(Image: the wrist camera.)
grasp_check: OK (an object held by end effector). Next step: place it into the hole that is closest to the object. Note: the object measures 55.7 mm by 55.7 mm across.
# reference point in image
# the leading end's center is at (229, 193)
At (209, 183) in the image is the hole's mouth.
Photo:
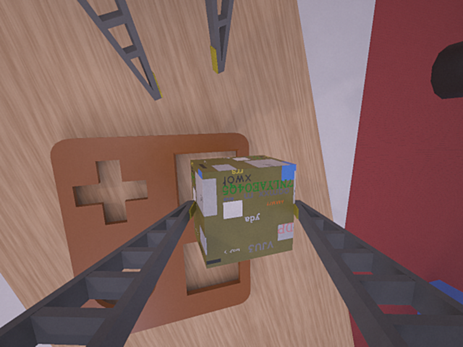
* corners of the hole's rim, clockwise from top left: (175, 154), (237, 151), (238, 208), (180, 216)
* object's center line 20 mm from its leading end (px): (238, 202)
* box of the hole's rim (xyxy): [175, 151, 238, 216]
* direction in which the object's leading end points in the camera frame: [-0.31, -0.20, 0.93]

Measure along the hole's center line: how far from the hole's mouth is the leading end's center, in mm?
Unclear at this size: about 24 to 46 mm. A closer look would settle it.
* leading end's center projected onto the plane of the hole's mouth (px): (216, 181)
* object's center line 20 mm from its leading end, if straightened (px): (238, 201)
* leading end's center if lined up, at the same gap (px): (221, 196)

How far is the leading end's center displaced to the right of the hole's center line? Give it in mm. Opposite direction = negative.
6.4

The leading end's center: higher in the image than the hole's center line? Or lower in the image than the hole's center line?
higher

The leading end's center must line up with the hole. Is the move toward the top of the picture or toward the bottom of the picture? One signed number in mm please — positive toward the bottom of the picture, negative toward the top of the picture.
1.5

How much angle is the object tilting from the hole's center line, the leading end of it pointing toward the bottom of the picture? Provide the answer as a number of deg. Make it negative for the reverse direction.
-0.7

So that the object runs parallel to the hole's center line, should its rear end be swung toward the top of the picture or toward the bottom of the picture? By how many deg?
0.7° up
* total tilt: 0.9°
